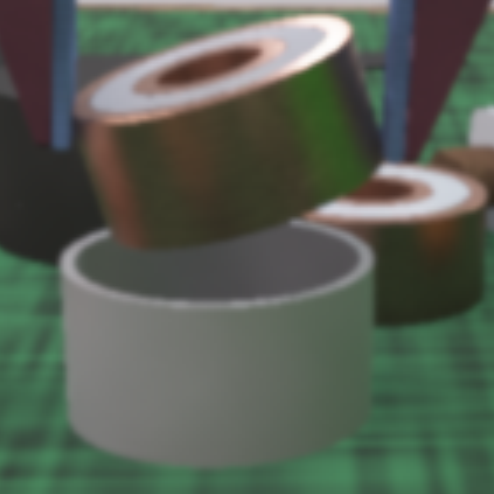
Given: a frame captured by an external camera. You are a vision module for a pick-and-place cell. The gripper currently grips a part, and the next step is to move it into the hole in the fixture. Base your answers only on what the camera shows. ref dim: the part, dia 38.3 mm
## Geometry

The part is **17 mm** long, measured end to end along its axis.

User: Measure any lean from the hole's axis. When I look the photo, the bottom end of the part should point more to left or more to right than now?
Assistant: left

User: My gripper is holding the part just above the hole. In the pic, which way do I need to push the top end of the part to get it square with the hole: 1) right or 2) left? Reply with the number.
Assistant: 1

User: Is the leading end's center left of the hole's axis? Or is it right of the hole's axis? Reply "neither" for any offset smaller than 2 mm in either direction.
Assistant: Right
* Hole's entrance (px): (218, 257)
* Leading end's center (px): (248, 189)
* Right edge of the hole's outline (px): (360, 255)
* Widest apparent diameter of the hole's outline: 286 px
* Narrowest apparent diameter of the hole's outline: 84 px
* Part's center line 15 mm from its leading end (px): (214, 84)
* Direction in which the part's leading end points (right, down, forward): [0.25, 0.89, 0.37]
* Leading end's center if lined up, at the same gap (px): (217, 187)
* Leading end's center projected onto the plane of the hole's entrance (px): (249, 260)
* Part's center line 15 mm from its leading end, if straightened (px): (246, 78)
